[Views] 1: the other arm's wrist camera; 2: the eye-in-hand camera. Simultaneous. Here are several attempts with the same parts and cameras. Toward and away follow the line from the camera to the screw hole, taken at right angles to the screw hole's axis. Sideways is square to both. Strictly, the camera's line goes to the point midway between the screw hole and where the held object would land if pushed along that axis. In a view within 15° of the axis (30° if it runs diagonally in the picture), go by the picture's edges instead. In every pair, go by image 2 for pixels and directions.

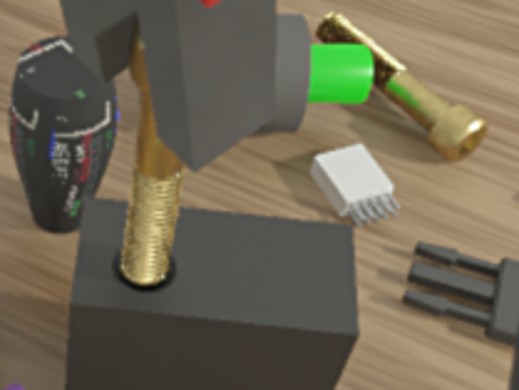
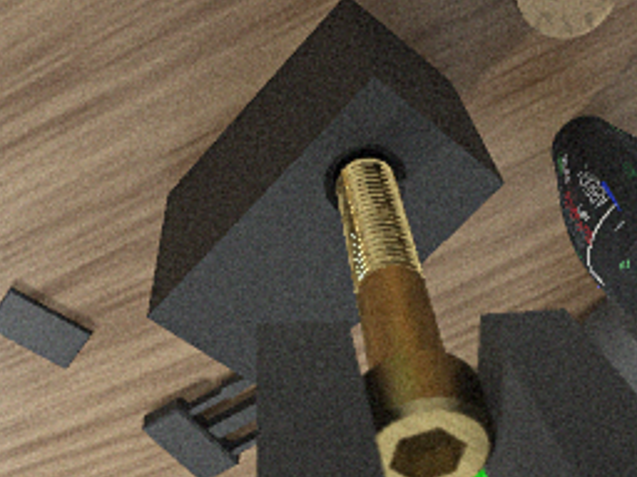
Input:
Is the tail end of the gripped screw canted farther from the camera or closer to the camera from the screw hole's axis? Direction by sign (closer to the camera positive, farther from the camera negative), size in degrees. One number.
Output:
0.0

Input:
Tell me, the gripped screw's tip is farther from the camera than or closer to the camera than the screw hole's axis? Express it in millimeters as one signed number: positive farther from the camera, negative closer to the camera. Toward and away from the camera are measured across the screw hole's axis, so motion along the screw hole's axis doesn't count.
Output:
0.0

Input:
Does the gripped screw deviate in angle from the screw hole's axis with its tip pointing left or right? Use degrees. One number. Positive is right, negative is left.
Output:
0.0
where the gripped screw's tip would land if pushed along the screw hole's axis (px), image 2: [365, 182]

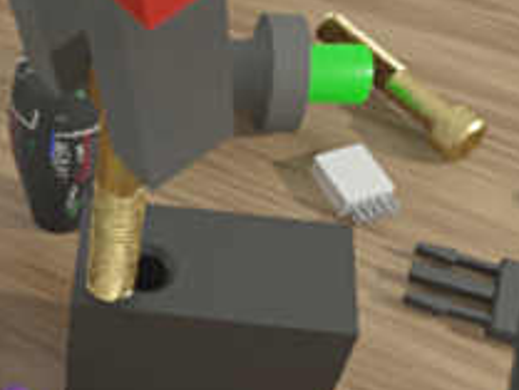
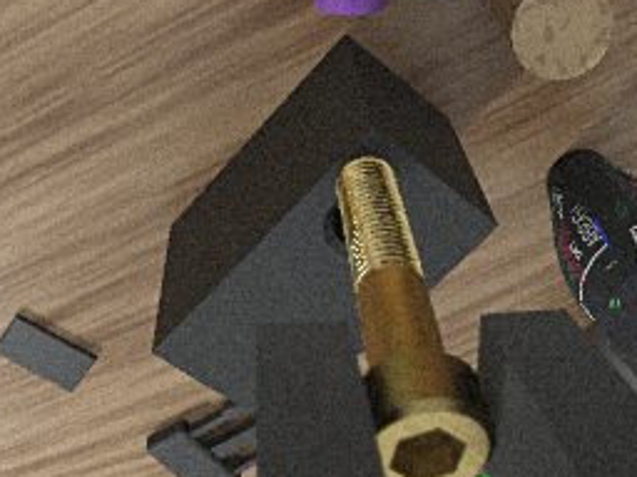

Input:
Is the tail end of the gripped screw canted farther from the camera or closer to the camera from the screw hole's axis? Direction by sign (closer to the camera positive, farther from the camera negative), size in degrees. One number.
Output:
0.0

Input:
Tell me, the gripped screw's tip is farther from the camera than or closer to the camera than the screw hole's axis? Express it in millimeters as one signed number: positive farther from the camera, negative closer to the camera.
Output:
-10.6

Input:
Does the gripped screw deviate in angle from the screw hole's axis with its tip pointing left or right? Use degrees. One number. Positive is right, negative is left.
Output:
0.0
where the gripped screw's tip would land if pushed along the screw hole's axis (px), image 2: [365, 179]

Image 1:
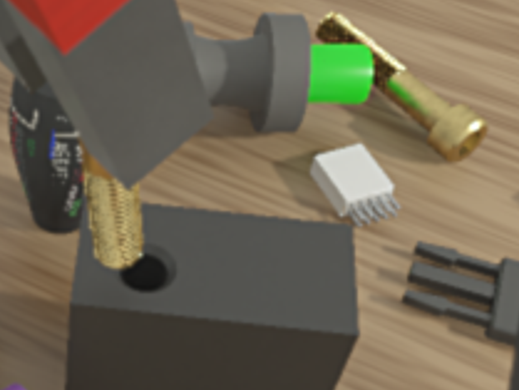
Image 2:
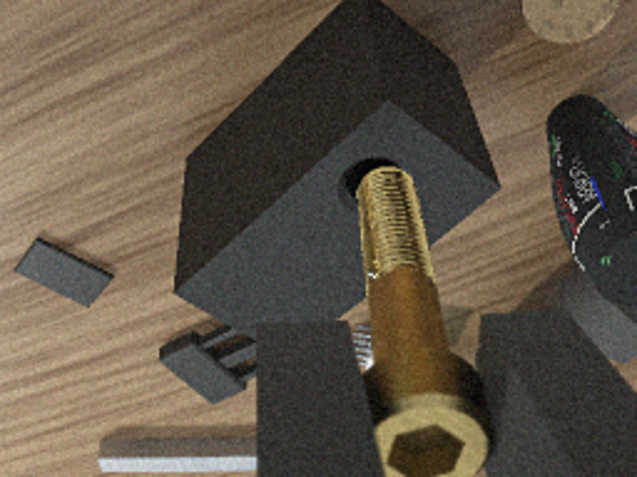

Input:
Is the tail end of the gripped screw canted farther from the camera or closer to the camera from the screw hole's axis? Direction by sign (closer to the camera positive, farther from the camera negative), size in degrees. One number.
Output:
+12.0

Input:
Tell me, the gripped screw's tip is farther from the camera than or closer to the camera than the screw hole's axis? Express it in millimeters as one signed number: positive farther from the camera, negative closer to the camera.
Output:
-9.2

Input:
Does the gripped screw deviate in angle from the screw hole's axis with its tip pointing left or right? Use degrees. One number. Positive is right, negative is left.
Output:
+1.0
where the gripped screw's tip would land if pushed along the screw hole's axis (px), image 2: [378, 151]

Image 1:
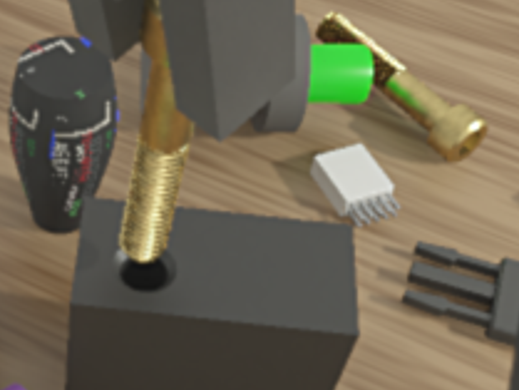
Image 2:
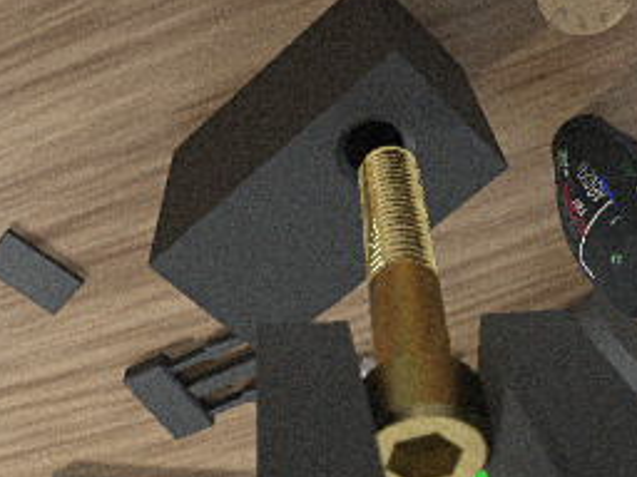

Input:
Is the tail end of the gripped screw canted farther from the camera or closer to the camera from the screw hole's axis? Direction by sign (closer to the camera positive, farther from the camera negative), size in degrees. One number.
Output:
-0.9

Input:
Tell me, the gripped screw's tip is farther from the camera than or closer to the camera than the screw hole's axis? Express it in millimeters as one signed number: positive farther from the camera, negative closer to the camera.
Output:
+0.7

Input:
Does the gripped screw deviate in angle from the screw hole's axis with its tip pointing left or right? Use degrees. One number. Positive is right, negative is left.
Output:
+2.2
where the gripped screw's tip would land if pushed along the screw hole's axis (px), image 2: [385, 153]

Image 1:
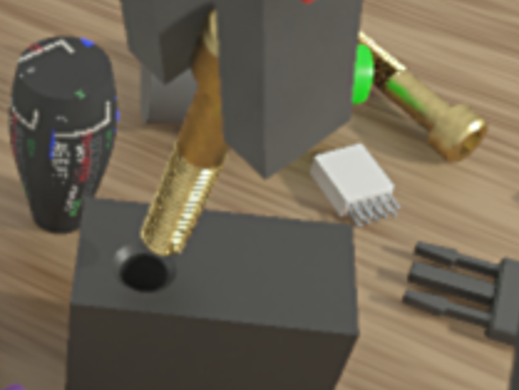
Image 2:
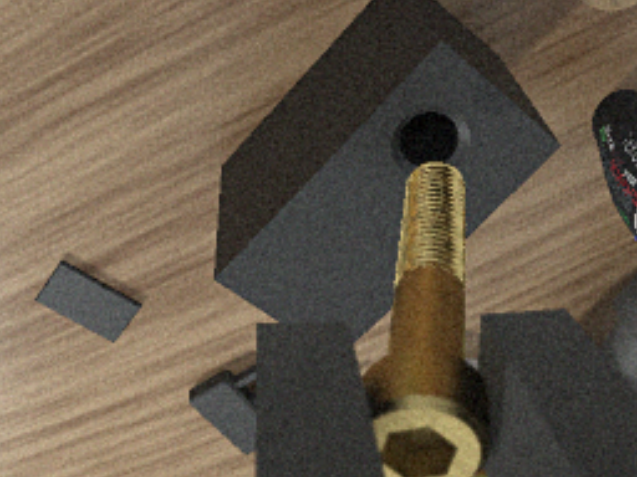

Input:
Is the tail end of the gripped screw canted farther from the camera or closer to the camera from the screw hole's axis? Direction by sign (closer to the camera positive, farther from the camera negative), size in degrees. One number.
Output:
+5.1

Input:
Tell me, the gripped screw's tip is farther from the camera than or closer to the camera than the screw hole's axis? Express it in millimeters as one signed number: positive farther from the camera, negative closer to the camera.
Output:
+4.1

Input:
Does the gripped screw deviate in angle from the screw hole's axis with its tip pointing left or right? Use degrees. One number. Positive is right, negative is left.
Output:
+10.5
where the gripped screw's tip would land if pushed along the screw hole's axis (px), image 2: [427, 164]
